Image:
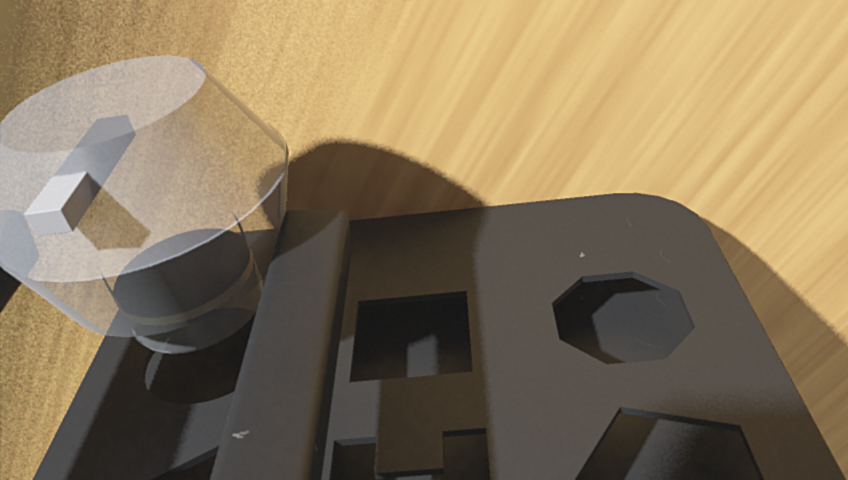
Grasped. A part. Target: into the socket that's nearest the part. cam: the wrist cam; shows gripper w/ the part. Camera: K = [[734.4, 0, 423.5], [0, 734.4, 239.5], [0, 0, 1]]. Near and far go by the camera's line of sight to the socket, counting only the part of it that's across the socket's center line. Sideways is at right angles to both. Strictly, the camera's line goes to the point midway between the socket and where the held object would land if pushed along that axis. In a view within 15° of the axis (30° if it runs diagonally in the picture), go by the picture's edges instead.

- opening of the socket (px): [210, 352]
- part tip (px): [199, 307]
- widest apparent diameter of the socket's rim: 141 px
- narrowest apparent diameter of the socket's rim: 85 px
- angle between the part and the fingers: 89 deg
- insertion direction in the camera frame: [0.12, 0.80, 0.58]
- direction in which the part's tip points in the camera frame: [0.16, 0.79, 0.59]
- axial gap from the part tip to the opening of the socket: 10 mm
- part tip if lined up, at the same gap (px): [195, 316]
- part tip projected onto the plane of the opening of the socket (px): [214, 342]
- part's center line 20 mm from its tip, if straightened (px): [166, 224]

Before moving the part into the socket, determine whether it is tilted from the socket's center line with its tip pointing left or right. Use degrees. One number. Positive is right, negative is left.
2

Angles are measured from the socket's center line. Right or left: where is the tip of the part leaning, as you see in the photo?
right

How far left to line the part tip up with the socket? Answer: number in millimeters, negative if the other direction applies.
1

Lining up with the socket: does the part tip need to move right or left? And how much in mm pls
1 mm left
